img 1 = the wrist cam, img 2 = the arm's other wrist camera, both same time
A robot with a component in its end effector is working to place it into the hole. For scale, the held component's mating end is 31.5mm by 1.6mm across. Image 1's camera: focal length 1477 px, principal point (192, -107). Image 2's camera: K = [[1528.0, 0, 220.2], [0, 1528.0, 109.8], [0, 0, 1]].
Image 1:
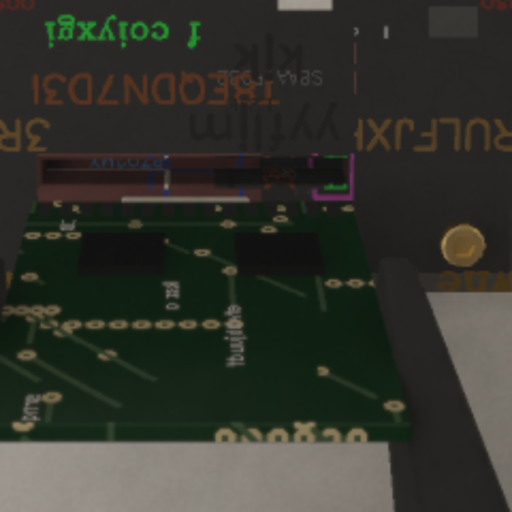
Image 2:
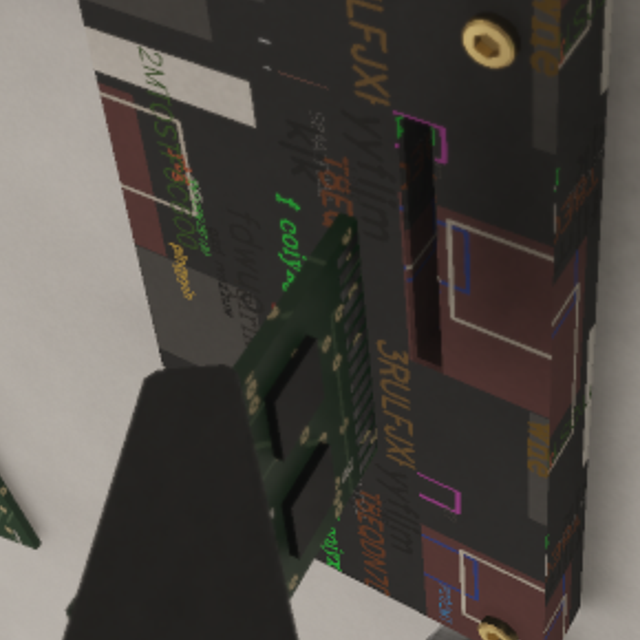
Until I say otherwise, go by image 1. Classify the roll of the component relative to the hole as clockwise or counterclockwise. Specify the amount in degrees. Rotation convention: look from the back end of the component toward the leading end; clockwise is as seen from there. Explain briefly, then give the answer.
Across its leading end, its midline runs from (32, 208) to (350, 207)
Matched to the hole, that would run from (32, 208) to (350, 207)
So it's rolled about 0°
Answer: 0 deg
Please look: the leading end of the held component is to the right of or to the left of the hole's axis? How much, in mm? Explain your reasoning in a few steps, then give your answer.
Leading end at (191, 208), hole at (194, 172)
Gap along the axis ≈ 11.4 mm
Pushed straight in, it lands at (191, 173)
Its miss has a component of 3.1 px left
Scale that way ≈ 9.36 px/mm
Offset = 3.1 / 9.36 = 0.3 mm
Answer: Left, 0.3 mm
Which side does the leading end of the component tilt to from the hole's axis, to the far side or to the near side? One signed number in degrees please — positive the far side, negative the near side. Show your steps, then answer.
Leading end at (191, 208)
30 mm back along its center line: (192, 357)
If it were straight, that would be at (191, 331)
The difference has a component of 26.8 px to the far side
At about 12.13 px/mm, that's 26.8 / 12.13 = 2.2 mm
Its back end leans asin(2.2 / 30) = 4° that way, so its leading end points to the near side
Answer: -4
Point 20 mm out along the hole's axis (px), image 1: (195, 236)
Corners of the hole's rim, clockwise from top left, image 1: (41, 159), (348, 159), (348, 185), (41, 185)
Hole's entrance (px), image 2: (421, 252)
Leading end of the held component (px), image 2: (361, 338)
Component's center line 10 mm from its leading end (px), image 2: (309, 420)
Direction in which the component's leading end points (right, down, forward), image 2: [0.50, -0.61, 0.62]
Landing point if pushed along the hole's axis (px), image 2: (422, 255)
